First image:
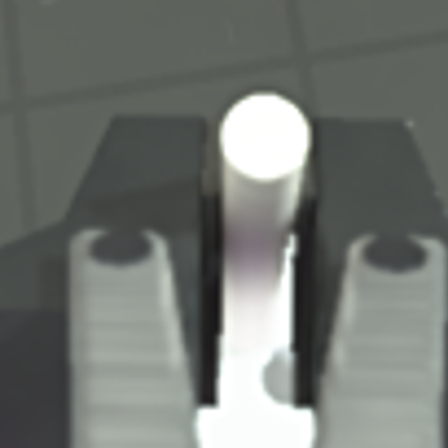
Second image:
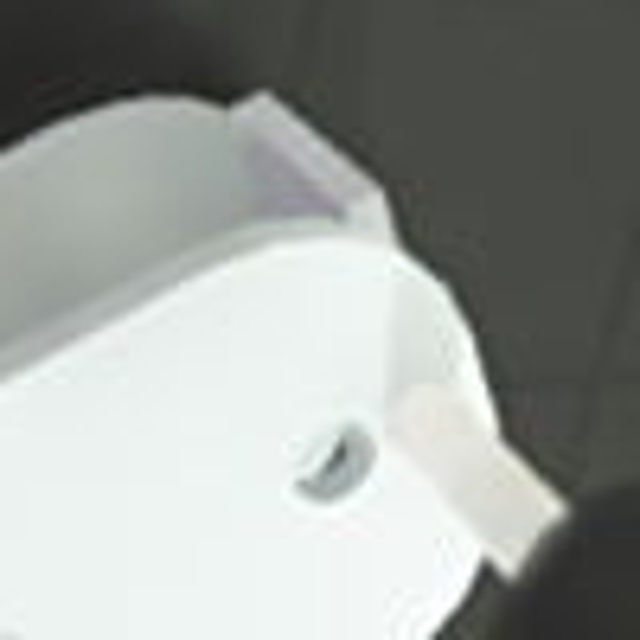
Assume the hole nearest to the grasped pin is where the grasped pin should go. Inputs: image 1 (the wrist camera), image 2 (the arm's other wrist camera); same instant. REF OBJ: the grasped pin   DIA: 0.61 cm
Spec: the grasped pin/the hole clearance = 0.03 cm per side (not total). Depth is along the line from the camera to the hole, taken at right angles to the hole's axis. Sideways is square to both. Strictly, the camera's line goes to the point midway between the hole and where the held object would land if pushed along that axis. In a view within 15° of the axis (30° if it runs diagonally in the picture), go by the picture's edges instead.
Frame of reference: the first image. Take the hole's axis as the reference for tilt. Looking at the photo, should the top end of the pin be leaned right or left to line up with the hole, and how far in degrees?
Left, 3.2°
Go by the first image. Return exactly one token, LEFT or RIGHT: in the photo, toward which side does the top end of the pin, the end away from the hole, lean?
RIGHT
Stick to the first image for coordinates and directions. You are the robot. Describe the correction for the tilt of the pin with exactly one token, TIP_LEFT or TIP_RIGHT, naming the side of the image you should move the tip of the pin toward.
TIP_RIGHT
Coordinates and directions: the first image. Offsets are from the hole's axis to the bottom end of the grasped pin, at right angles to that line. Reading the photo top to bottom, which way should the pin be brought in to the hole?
Toward the bottom
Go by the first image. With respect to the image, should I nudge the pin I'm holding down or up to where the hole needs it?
down
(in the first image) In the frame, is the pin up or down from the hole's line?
It's up from the line in the frame.
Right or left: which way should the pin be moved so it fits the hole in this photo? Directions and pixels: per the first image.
right
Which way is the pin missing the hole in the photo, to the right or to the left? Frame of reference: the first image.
It's missing it to the left.
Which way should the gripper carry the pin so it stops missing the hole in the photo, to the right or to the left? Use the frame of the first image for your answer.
It should carry it to the right.
